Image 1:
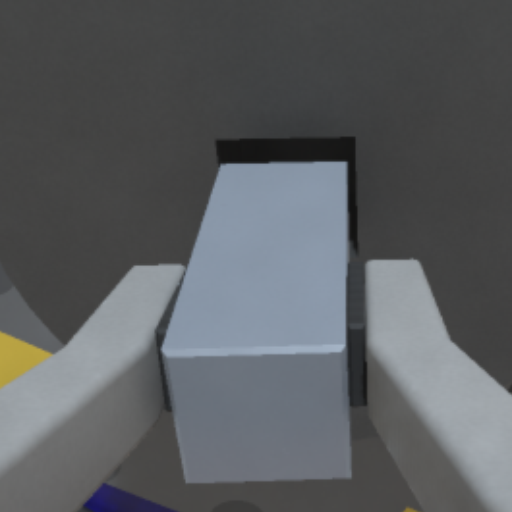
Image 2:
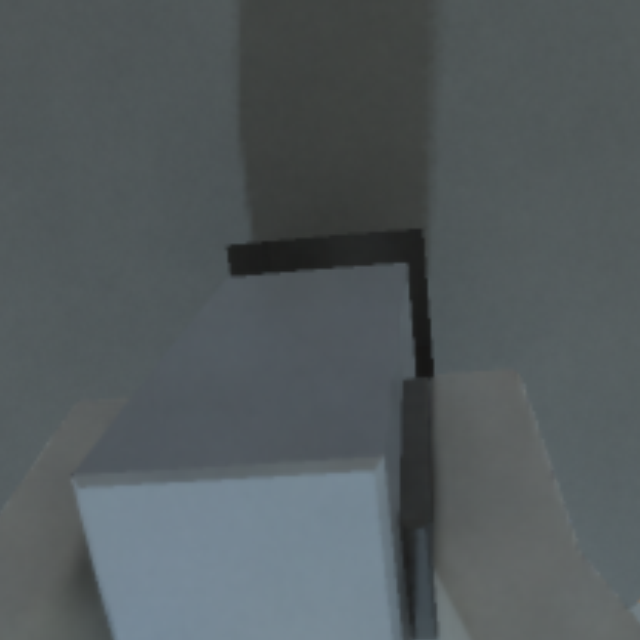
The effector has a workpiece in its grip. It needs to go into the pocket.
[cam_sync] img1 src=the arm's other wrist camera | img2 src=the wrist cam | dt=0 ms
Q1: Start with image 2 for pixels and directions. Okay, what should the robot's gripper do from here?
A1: It's lined up and straight, so push it straight in.
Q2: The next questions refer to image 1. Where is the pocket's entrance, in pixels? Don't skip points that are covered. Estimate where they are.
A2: [289, 201]
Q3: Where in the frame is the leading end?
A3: [288, 217]
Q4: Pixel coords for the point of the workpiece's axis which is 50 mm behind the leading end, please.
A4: [265, 387]
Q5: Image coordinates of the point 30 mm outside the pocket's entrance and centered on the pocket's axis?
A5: [278, 282]
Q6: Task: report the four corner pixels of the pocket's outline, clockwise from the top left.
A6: [214, 139], [355, 136], [358, 258], [229, 260]
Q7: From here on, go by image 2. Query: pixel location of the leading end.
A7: [326, 354]
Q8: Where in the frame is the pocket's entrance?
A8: [333, 331]
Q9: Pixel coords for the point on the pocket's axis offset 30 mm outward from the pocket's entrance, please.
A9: [306, 418]
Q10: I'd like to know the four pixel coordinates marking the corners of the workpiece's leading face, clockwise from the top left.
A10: [234, 281], [401, 267], [415, 425], [256, 435]
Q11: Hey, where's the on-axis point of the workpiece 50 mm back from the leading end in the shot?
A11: [259, 561]
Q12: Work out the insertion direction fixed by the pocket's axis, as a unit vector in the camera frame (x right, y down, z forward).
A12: [0.01, -0.40, 0.92]
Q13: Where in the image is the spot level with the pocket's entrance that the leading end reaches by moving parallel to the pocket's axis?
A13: [332, 335]
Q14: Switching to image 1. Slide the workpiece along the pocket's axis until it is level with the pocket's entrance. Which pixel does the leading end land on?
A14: [290, 198]
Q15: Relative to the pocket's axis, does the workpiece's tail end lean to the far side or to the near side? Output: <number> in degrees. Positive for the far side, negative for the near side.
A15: +0.1
